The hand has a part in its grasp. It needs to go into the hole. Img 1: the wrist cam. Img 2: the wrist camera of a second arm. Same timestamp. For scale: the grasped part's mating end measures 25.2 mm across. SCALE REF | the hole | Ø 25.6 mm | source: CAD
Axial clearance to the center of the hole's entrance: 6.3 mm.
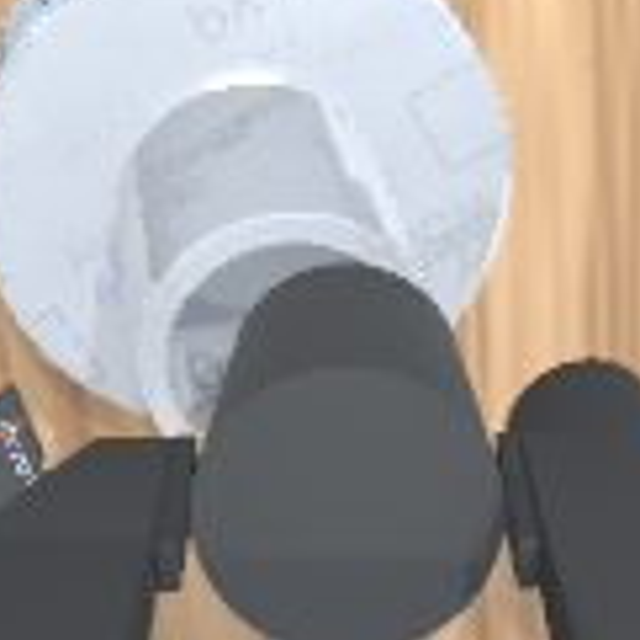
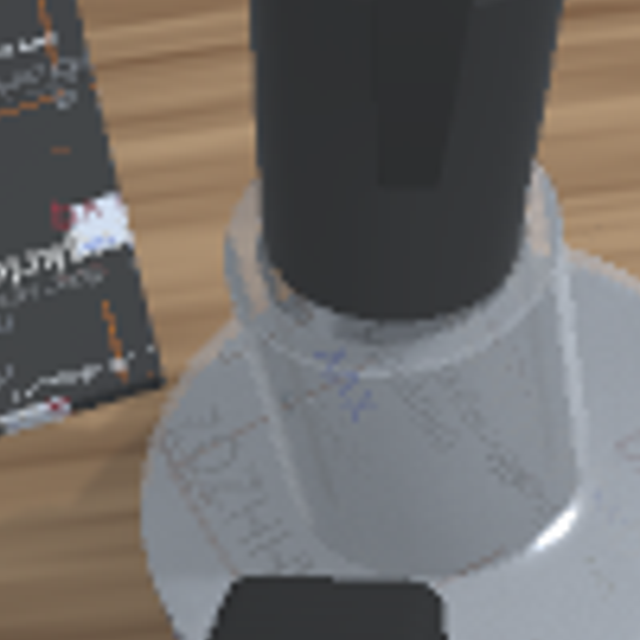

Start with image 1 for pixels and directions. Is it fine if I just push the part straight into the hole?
Not yet. Swing the part's back end 6° to the right and 12° away from the viewer, pivoting on its leading end. Shift the part 5 mm to the left. Then slide it straight in.
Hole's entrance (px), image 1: (288, 355)
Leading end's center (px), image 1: (345, 374)
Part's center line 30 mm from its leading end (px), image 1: (347, 493)
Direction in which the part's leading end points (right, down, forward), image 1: [-0.01, -0.21, 0.98]
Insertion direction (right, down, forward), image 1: [-0.16, -0.37, 0.91]
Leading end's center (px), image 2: (390, 232)
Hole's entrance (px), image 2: (391, 234)
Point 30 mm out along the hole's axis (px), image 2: (345, 9)
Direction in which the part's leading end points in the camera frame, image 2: [-0.13, 0.66, 0.74]
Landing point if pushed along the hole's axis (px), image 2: (399, 275)
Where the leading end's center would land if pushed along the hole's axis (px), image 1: (336, 344)
